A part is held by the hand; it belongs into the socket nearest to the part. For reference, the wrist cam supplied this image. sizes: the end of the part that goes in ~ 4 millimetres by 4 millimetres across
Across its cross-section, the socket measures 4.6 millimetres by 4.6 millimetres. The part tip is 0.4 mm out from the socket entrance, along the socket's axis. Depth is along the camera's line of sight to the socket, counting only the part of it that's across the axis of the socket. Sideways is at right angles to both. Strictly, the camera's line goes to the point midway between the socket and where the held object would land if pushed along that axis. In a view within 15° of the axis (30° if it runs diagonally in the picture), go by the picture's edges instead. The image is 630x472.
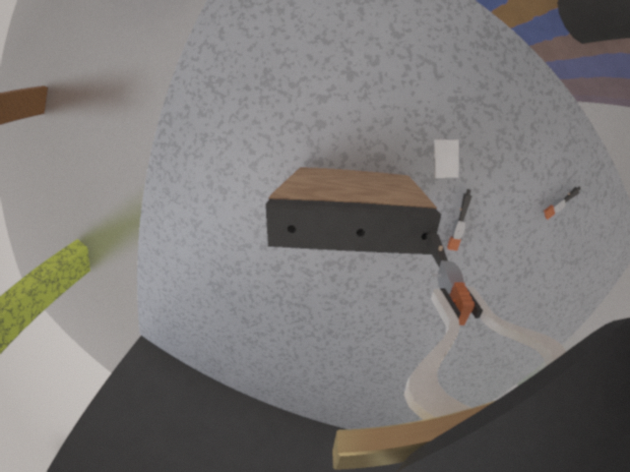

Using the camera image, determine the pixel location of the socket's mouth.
(425, 236)
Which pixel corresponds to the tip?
(430, 234)
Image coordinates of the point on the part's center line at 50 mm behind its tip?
(456, 294)
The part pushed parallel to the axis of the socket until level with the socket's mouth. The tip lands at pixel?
(429, 234)
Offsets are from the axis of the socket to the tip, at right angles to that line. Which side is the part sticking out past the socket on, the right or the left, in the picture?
right
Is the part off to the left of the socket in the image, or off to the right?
It's off to the right.
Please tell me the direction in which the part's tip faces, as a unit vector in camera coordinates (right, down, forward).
[0.16, -0.48, 0.86]
